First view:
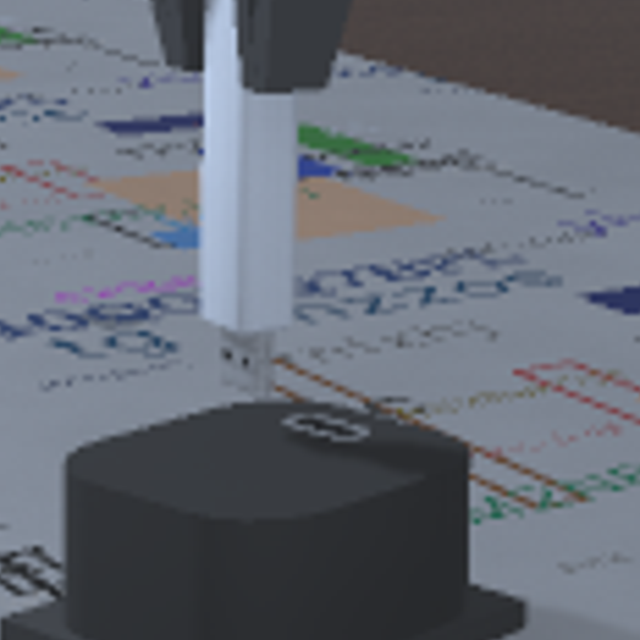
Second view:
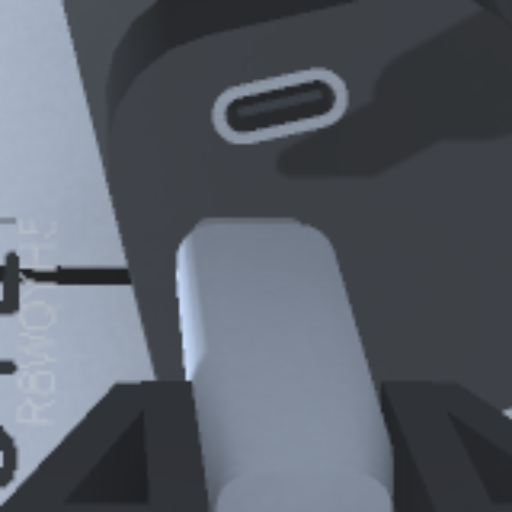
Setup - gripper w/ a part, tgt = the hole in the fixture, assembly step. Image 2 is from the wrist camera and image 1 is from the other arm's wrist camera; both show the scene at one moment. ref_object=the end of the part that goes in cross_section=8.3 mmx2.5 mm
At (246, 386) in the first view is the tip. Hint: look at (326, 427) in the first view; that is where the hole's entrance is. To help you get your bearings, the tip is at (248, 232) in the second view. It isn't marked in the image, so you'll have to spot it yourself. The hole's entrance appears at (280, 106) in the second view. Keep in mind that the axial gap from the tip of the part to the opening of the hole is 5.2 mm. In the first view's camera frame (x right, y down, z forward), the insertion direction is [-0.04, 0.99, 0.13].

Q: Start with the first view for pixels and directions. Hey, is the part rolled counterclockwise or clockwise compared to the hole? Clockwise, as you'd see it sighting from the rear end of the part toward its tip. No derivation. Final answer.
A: Clockwise

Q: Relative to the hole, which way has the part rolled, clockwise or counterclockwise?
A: Clockwise

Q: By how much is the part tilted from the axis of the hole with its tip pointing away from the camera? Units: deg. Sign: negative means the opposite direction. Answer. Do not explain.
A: -0.1

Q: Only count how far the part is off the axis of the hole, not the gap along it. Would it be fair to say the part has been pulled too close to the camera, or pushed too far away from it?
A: pulled
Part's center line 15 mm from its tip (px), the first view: (248, 247)
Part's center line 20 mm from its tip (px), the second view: (269, 339)
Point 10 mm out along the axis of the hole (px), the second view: (291, 147)
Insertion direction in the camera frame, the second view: [0.00, -0.17, 0.99]
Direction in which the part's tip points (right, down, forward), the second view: [0.00, -0.17, 0.99]
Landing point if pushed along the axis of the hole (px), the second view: (244, 208)
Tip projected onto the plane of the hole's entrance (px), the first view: (245, 434)
